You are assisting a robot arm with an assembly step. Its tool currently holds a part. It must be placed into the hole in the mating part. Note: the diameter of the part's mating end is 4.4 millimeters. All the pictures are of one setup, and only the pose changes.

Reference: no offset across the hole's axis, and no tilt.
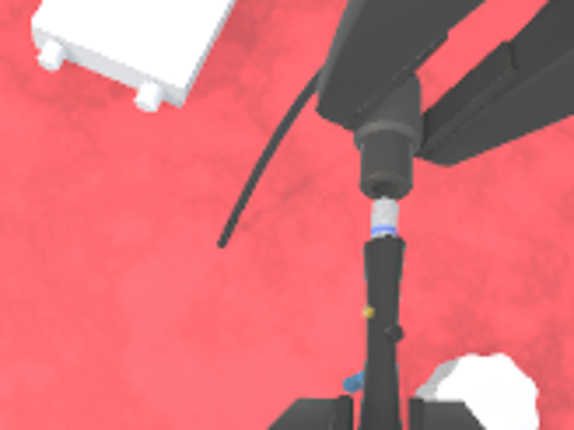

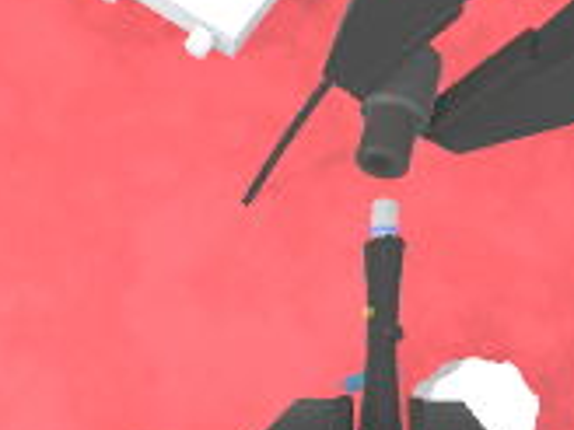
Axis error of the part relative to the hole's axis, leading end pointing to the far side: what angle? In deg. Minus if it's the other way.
2

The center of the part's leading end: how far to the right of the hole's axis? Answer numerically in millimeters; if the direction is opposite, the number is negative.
2.4

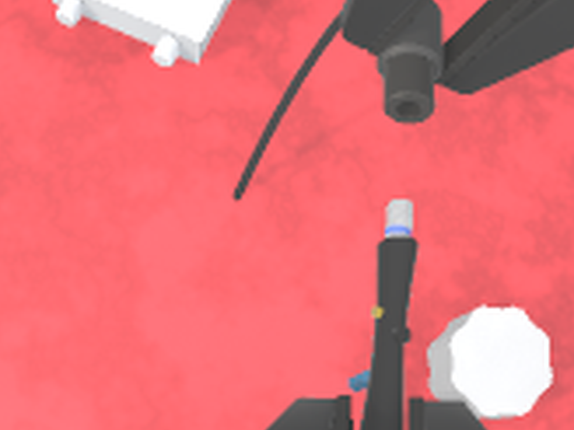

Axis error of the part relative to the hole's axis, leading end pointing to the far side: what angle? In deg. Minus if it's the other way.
0

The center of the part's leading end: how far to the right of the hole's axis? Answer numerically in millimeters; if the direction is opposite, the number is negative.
-1.0

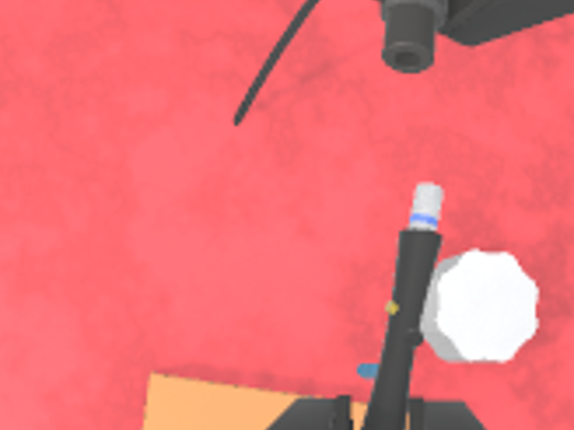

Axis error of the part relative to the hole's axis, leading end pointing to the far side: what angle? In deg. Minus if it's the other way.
-7

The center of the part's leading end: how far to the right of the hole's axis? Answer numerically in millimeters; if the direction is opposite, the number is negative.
5.8

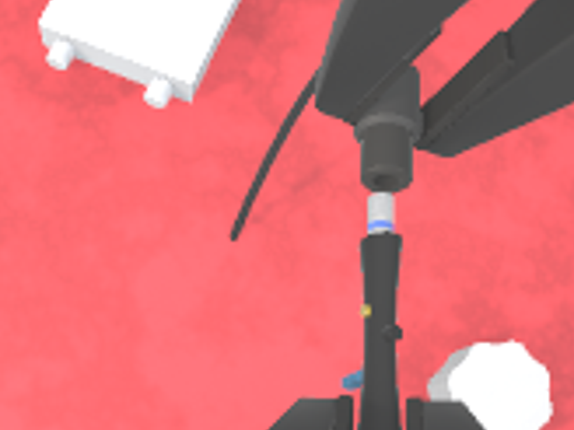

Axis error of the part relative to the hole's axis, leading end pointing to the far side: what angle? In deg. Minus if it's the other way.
-2

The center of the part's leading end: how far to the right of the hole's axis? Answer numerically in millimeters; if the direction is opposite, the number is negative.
-0.7

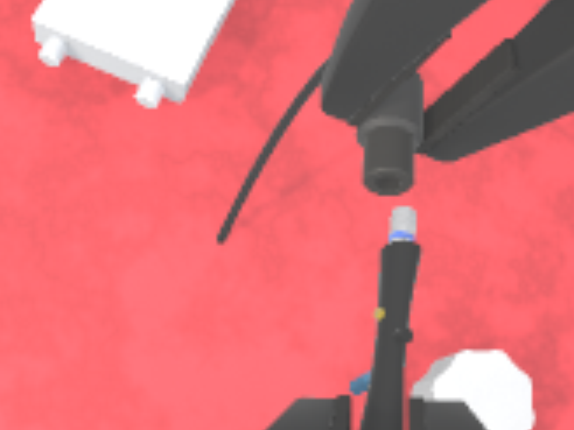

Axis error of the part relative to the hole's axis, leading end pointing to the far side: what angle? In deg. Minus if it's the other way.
4

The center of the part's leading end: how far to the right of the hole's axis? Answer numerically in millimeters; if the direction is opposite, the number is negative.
2.9

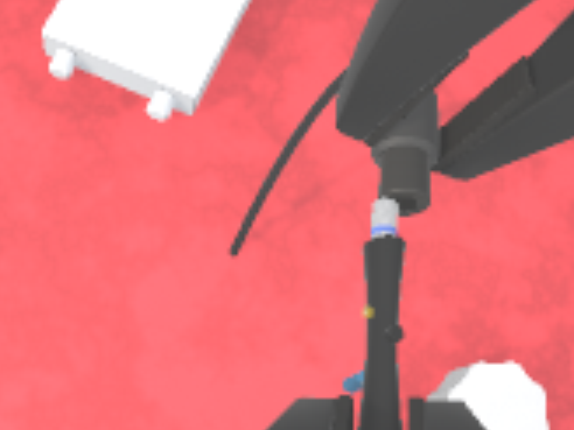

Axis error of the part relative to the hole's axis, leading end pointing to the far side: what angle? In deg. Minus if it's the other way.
0

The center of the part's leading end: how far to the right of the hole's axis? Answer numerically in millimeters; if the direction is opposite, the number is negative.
-3.3

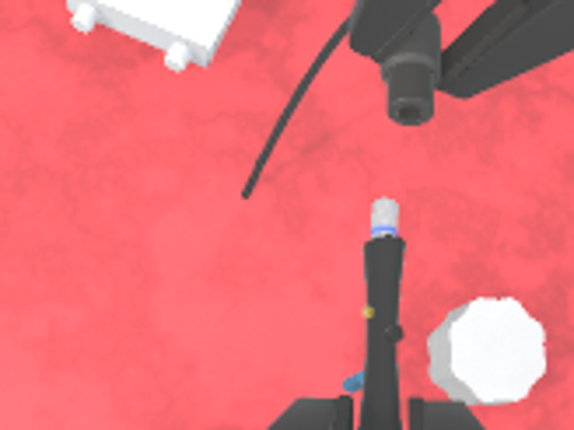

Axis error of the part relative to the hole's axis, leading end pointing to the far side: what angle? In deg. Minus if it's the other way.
0

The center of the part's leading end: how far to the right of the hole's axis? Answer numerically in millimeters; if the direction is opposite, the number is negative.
-4.2
